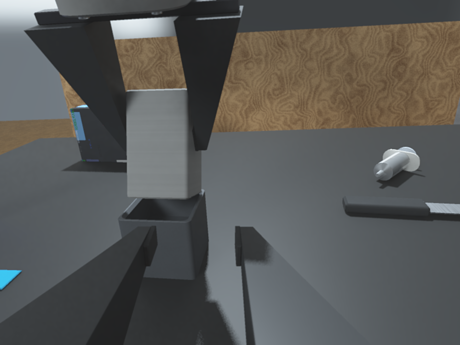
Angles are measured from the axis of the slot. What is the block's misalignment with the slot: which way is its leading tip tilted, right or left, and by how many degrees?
Left, 7 degrees
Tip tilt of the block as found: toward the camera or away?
As found, the tip is tilted 18° toward the camera.
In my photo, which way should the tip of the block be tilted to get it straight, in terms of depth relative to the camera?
Away from the camera
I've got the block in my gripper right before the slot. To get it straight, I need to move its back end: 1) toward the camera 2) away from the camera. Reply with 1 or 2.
1
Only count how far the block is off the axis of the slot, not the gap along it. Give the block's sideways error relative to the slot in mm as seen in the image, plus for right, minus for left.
+2 mm
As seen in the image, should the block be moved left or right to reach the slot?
Left
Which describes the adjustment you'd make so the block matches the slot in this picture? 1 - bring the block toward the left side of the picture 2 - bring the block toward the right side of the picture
1
